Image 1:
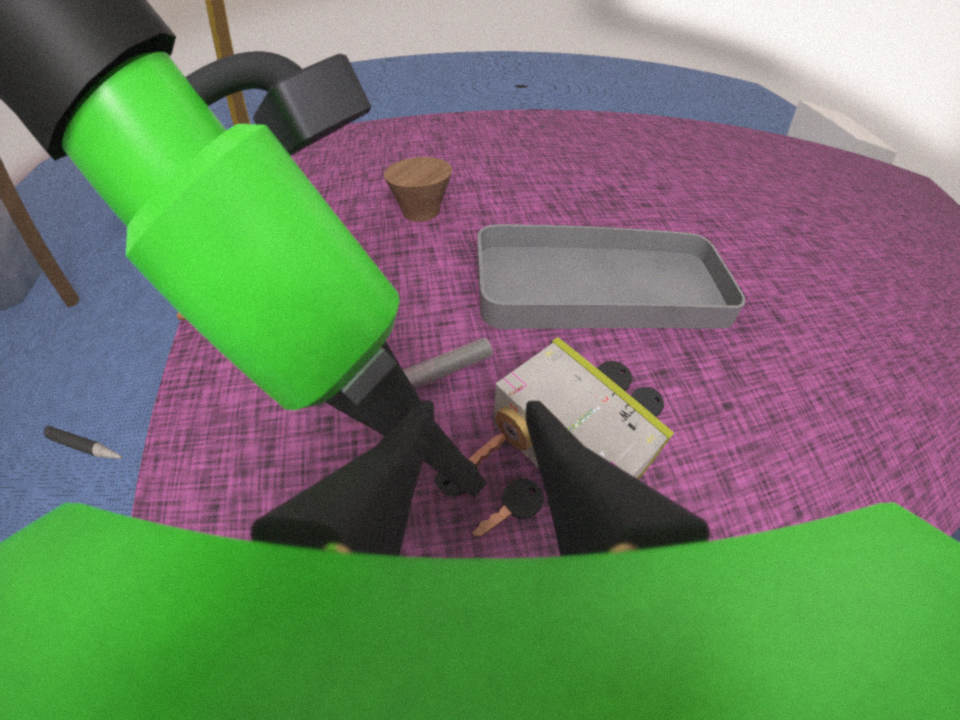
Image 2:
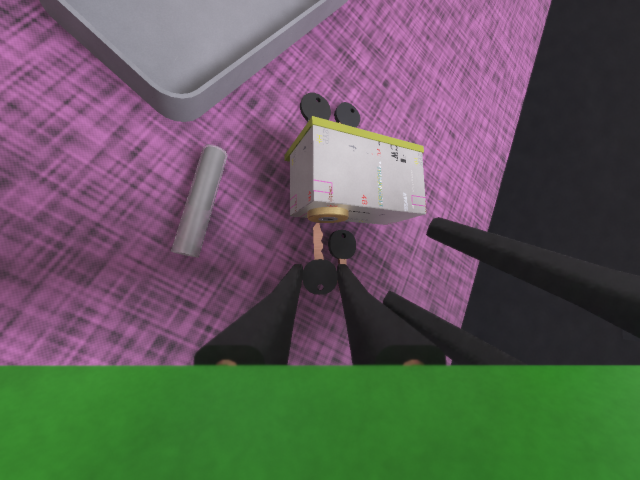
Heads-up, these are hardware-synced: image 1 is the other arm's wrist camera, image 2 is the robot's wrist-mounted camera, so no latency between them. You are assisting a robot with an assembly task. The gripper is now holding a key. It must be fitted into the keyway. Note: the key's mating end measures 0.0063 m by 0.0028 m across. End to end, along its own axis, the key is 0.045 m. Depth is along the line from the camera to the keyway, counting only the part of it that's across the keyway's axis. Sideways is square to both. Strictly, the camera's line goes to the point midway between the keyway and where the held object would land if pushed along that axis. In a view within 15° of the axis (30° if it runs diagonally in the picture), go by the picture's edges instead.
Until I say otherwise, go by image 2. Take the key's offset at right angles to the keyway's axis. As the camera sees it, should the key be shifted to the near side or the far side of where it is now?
the near side
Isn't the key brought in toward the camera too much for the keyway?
No
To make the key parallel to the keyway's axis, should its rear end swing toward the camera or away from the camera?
toward
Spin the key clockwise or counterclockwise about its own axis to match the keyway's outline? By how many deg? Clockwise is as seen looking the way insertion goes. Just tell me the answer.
clockwise, 25.0°
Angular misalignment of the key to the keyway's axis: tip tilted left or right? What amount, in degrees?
left, 1.5°
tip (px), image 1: (503, 436)
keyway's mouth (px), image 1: (510, 431)
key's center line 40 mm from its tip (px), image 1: (448, 483)
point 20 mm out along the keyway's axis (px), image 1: (482, 453)
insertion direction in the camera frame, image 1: [0.76, -0.50, 0.42]
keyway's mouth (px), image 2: (328, 219)
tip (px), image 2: (317, 223)
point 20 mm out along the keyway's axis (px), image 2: (328, 250)
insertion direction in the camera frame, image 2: [-0.01, -0.99, 0.14]
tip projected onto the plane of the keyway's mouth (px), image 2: (317, 221)
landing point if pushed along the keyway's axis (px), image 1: (505, 434)
